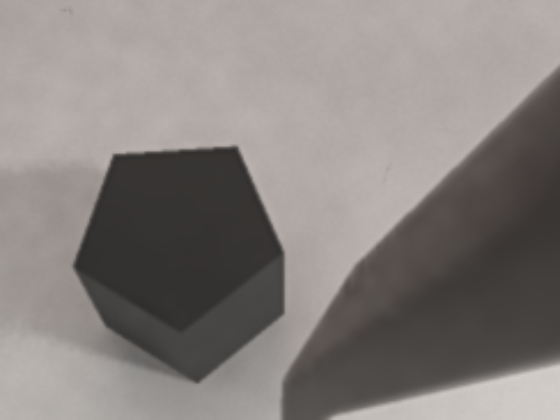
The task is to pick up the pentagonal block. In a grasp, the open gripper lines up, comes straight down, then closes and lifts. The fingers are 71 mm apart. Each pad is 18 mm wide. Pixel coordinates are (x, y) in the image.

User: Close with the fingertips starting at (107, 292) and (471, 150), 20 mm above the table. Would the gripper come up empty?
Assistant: Yes.
